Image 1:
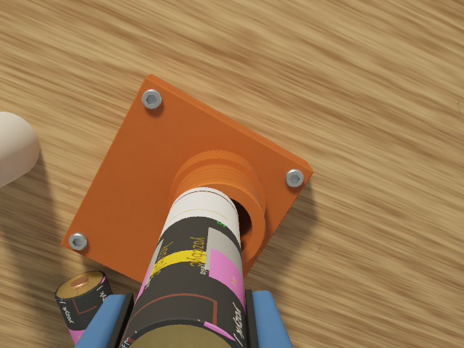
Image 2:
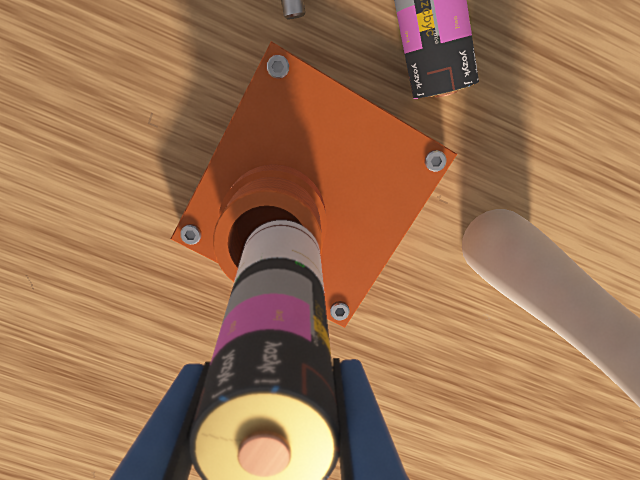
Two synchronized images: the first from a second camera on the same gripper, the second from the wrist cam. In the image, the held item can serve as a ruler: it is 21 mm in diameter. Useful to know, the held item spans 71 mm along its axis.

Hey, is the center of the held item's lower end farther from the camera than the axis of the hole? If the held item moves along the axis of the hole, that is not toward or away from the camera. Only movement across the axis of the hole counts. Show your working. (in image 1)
Image 1: tip at (203, 220), hole at (216, 229)
Image 2: tip at (282, 256), hole at (267, 244)
Let g be the gap along the axis, d the offset away from image 1's camera, and s the offset to the right in image 1
s ≈ -4.0 mm
In image 1 it looks -2.6 mm out along the axis: 0.41 g + 0.91 d + 0.03 s = -2.6
In image 2 it looks 2.2 mm out along the axis: 0.32 g - 0.93 d + 0.18 s = 2.2
Solving: g = 0.5 mm, d = -3.0 mm
So: no
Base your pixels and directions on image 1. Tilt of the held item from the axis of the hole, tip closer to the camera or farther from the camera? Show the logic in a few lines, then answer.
Tip at (203, 220)
50 mm back along its center line: (191, 309)
If it were straight, that would be at (194, 320)
The difference has a component of 11.0 px closer to the camera
At about 4.47 px/mm, that's 11.0 / 4.47 = 2.5 mm
Its rear end leans asin(2.5 / 50) = 3° that way, so its tip points farther from the camera
So: farther
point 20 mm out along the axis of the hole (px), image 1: (215, 260)
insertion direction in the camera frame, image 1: [-0.03, -0.29, 0.96]
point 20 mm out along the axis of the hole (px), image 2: (261, 271)
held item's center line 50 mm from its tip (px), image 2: (272, 364)
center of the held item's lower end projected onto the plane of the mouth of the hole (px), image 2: (282, 255)
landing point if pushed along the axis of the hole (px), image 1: (203, 219)
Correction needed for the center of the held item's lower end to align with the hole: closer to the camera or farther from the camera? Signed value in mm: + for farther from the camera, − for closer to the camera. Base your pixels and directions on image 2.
-2.4
